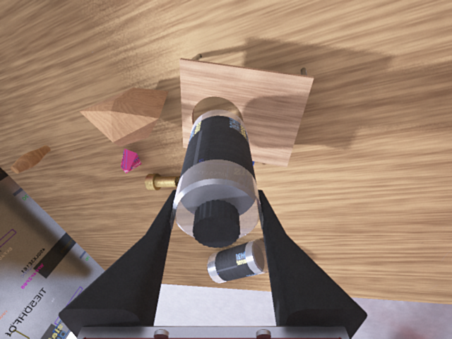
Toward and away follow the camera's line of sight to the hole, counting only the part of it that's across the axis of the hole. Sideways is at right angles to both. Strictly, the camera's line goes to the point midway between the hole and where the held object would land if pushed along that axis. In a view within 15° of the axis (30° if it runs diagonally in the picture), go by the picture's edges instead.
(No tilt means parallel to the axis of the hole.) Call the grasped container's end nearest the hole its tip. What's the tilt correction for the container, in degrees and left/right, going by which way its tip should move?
11° right

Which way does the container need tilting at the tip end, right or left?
Right

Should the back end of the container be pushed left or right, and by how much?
Left, 11°

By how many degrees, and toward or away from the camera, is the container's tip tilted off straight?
9 degrees, away from the camera.

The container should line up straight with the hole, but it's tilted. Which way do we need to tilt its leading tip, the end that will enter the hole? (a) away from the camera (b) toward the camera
b

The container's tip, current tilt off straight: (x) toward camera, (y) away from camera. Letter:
y

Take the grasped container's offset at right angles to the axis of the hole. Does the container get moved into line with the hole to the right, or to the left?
left

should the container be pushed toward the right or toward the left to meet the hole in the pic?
toward the left

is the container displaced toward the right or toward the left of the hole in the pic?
toward the right
